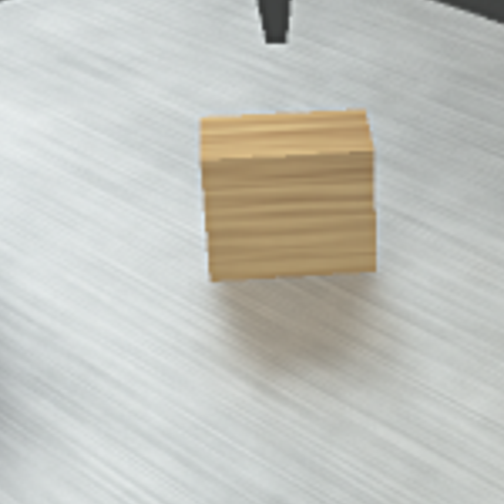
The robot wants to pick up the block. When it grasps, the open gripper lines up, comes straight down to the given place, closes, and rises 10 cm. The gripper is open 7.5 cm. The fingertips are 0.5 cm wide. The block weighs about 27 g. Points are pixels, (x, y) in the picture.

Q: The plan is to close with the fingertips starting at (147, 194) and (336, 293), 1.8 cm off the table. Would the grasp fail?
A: Yes
